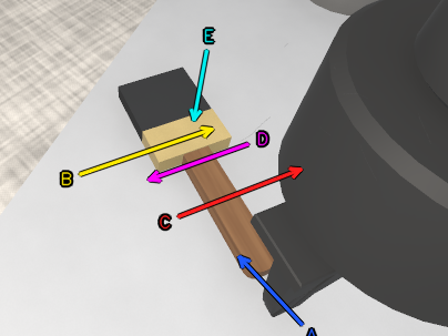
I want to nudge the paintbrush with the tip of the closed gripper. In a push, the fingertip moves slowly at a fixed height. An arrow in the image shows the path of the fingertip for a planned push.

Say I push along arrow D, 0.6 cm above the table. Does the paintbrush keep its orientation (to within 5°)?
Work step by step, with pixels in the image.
The push goes from (247, 144) to (149, 179).
In the image, it goes mostly left.
The center of mass is at (188, 144).
The push's line passes below the center of mass.
Pushing left, below the center of mass, turns it clockwise.
Answer: No
